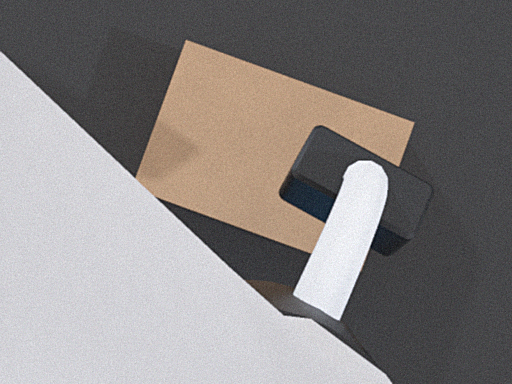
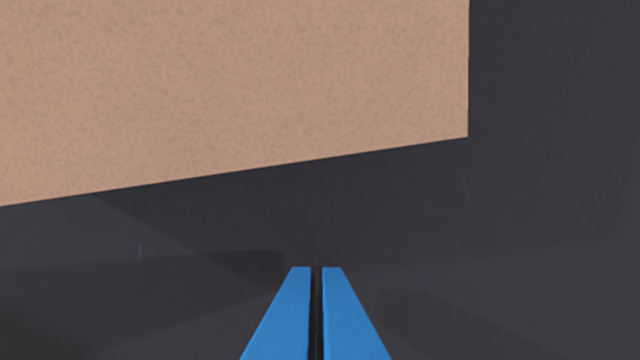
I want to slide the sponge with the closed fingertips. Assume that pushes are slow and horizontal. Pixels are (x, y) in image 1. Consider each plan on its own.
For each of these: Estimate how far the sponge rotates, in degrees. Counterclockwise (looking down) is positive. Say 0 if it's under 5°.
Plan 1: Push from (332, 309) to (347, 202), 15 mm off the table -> 25
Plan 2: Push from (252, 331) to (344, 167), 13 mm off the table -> 38
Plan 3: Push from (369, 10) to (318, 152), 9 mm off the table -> -21
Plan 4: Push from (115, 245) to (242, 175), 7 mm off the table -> -9
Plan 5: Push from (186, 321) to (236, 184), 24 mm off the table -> -12
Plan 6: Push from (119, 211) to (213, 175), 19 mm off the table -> -13
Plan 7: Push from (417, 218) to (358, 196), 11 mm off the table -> 0
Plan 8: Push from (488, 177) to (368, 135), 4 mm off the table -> 8
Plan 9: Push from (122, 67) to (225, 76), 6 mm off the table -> -17
